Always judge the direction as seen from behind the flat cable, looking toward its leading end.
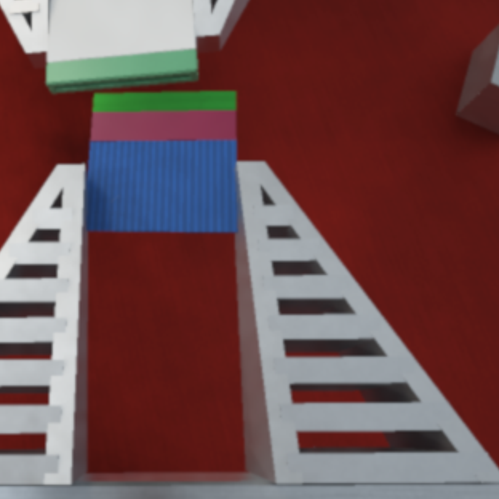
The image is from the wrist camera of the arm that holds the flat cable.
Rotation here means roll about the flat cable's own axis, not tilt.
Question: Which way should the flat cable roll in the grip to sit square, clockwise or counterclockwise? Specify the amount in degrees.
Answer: Clockwise, 6°

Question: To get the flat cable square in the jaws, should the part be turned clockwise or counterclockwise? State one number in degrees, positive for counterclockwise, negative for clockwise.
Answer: -6
